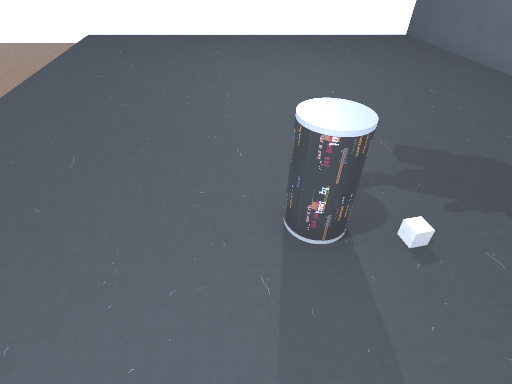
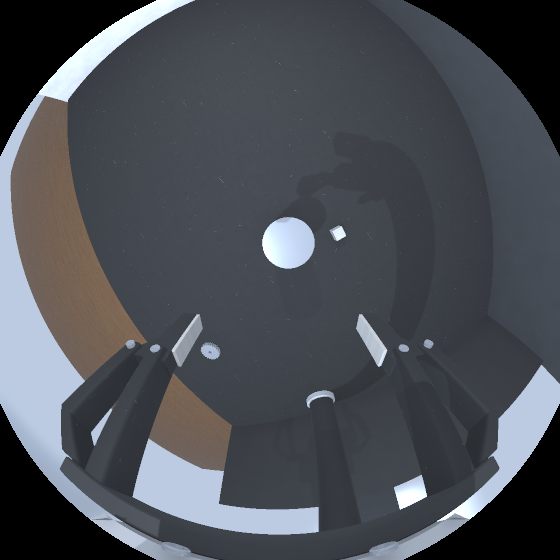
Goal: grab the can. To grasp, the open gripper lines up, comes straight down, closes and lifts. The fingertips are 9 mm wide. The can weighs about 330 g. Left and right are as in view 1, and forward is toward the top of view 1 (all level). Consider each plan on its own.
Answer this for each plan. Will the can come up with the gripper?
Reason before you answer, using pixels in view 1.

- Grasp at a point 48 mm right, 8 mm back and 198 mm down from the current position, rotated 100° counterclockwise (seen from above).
Open fingertips: [379, 205] and [361, 148]
Their height above the table: 77 mm
Way in: clear.
The fingers overlap it by 45 mm from their tips.
They meet a corner or a slope.
That's too steep for friction to hold.
Answer: No.

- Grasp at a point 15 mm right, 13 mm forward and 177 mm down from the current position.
Open fingertips: [281, 130] and [382, 146]
Their height above the table: 98 mm
Way in: clear.
The fingers overlap it by 24 mm from their tips.
Width at the pads: 65 mm
Once gripped, the pads press on it head-on.
Weight: about 330 g
Center of mass: [324, 173], 1 mm horizontally from the middle of where it's gripped
The pads can hold that.
Answer: Yes.

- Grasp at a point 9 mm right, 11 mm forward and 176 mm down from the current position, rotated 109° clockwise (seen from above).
Open fingertips: [299, 160] and [344, 122]
Their height above the table: 99 mm
Way in: clear.
The fingers overlap it by 23 mm from their tips.
Width at the pads: 66 mm
Once gripped, the pads press on it head-on.
Weight: about 330 g
Center of mass: [324, 173], 4 mm horizontally from the middle of where it's gripped
The pads can hold that.
Answer: Yes.

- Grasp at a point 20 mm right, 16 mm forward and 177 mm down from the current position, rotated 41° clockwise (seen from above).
Open fingertips: [303, 118] and [374, 159]
Their height above the table: 99 mm
Way in: clear.
The fingers overlap it by 23 mm from their tips.
Width at the pads: 65 mm
Once gripped, the pads press on it head-on.
Weight: about 330 g
Center of mass: [324, 173], 5 mm horizontally from the middle of where it's gripped
The pads can hold that.
Answer: Yes.

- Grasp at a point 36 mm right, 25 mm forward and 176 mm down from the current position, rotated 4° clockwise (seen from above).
Open fingertips: [304, 123] and [402, 140]
Their height above the table: 99 mm
Way in: a finger hits the can at [305, 101].
Answer: No.

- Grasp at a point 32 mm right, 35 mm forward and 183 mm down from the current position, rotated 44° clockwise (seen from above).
Open fingertips: [313, 116] and [377, 154]
Their height above the table: 92 mm
Way in: clear.
The fingers overlap it by 30 mm from their tips.
They meet a corner or a slope.
That's too steep for friction to hold.
Answer: No.

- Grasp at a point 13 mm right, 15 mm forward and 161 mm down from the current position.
Open fingertips: [280, 113] and [384, 128]
Their height above the table: 114 mm
Way in: clear.
The fingers overlap it by 8 mm from their tips.
Width at the pads: 65 mm
Once gripped, the pads press on it head-on.
Weight: about 330 g
Center of mass: [324, 173], 1 mm horizontally from the middle of where it's gripped
The pads can hold that.
Answer: Yes.

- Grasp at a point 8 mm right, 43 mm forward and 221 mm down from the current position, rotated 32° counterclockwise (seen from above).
Open fingertips: [270, 167] and [347, 157]
Their height above the table: 55 mm
Way in: clear.
The fingers overlap it by 67 mm from their tips.
They meet a corner or a slope.
That's too steep for friction to hold.
Answer: No.
